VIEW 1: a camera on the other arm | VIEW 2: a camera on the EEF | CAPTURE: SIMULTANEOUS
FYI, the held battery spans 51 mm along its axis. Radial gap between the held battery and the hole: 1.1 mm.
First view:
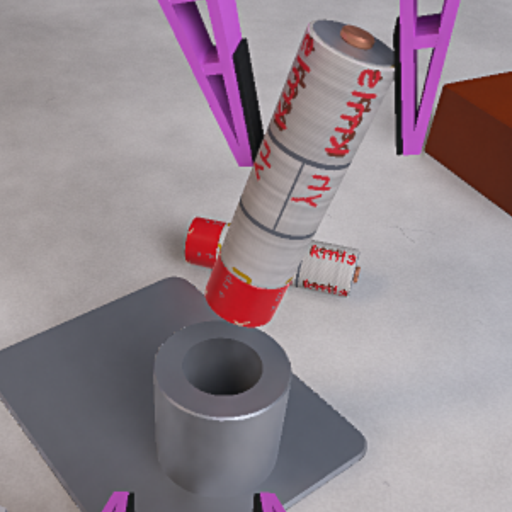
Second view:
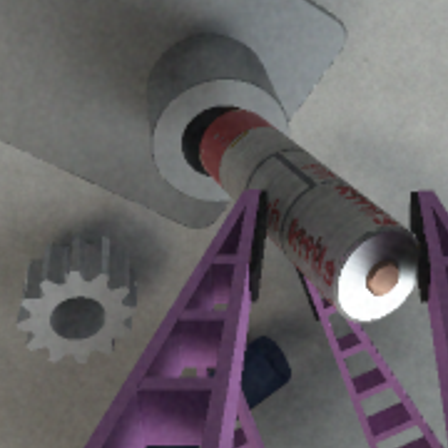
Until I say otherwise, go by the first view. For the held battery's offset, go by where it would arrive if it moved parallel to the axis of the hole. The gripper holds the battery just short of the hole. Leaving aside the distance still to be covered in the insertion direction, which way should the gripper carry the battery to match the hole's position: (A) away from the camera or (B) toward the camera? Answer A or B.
B

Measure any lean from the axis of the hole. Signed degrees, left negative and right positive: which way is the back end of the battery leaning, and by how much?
+15°

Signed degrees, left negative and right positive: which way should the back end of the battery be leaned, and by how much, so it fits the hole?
-15°

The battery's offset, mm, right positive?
2.3 mm
